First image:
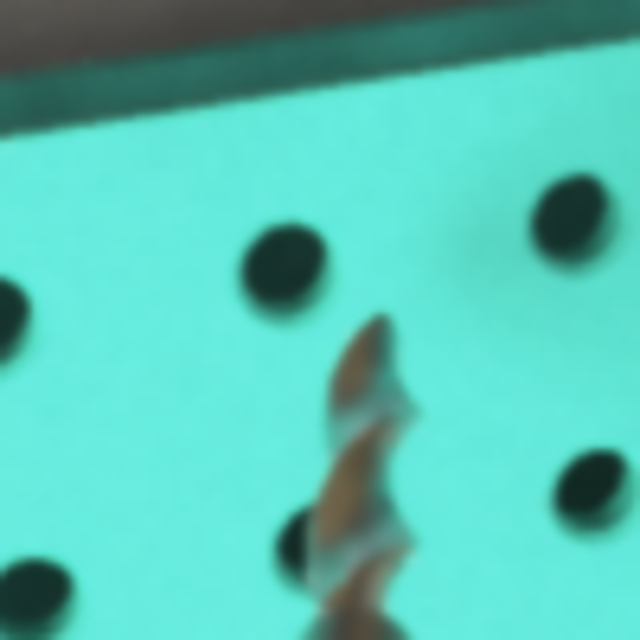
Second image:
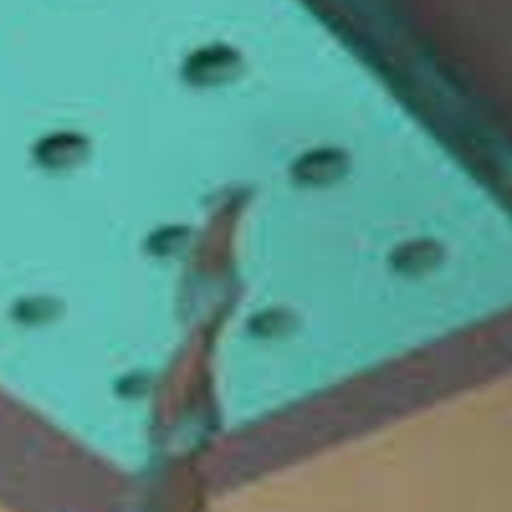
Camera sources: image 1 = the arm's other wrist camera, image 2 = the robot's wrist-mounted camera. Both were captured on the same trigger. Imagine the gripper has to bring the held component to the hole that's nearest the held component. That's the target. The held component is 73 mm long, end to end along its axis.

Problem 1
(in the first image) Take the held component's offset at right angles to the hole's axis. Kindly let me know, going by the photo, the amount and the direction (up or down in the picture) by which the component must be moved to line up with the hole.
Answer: Up, 2 mm
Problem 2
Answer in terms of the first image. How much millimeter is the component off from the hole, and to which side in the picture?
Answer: 3 mm to the right
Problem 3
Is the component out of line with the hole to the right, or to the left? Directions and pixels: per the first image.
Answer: right
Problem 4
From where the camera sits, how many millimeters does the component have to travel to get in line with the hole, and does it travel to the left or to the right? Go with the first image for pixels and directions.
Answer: 3 mm, to the left
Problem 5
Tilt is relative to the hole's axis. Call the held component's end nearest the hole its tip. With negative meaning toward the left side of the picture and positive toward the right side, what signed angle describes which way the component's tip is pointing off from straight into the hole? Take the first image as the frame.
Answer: +16°
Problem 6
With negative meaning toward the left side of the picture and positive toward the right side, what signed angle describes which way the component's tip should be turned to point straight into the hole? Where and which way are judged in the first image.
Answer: -16°
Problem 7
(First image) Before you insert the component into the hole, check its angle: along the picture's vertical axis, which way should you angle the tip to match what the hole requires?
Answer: Down
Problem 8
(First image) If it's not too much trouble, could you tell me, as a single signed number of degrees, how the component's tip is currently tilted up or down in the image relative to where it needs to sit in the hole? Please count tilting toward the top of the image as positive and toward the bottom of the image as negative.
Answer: +6°
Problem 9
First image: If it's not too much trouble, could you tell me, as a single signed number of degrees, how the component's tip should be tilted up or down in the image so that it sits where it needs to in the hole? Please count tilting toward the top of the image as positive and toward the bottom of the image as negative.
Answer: -6°
